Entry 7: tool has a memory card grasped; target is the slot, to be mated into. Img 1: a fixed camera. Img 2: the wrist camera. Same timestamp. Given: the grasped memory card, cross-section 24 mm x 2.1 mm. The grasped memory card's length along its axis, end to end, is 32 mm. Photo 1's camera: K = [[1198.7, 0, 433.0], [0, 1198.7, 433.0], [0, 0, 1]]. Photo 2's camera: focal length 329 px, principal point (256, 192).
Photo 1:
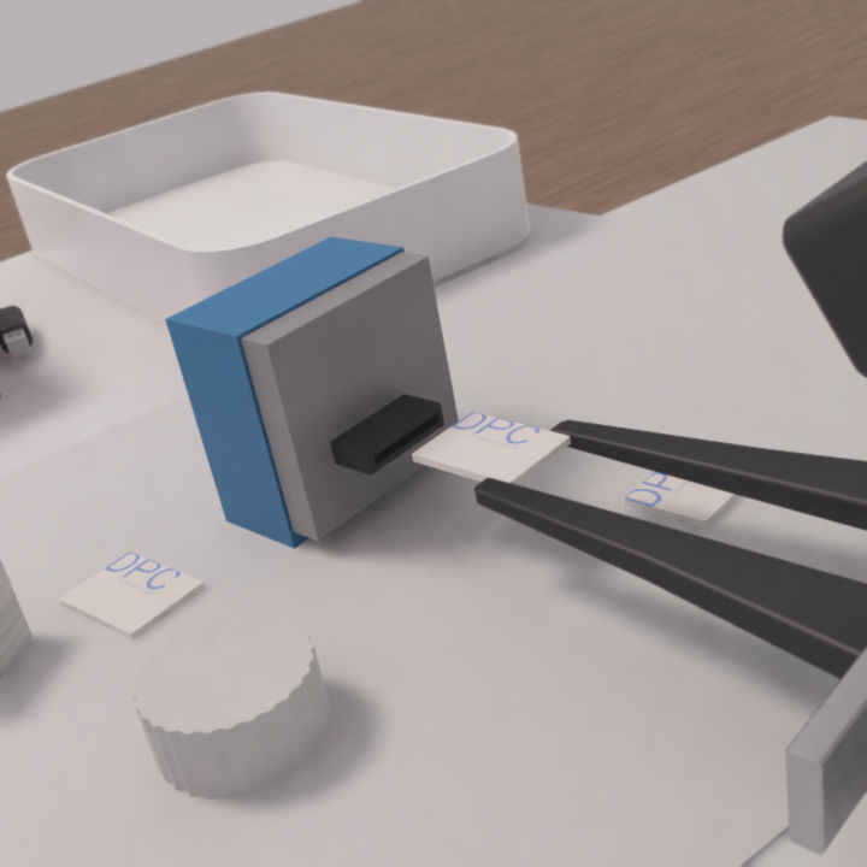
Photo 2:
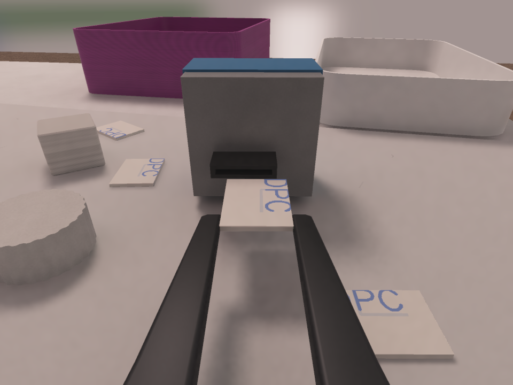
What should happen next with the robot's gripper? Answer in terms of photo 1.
Shift the memory card 3.3 mm toward the bottom of the picture and 4.5 mm toward the viewer. Then slide it straight in.
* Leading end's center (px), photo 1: (443, 435)
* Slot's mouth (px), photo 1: (407, 438)
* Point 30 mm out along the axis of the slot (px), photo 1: (496, 464)
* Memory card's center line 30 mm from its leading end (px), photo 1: (534, 461)
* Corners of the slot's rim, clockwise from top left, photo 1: (374, 456), (437, 413), (439, 421), (376, 465)
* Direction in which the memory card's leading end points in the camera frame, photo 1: [-0.73, -0.20, 0.65]
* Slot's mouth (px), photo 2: (243, 172)
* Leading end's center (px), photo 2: (256, 181)
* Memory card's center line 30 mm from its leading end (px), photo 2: (256, 225)
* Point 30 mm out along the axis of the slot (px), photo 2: (240, 211)
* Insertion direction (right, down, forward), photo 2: [0.00, -0.52, 0.86]
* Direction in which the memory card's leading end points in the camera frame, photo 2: [0.00, -0.51, 0.86]
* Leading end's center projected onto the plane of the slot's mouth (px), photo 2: (256, 172)
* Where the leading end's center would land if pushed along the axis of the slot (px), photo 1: (422, 429)
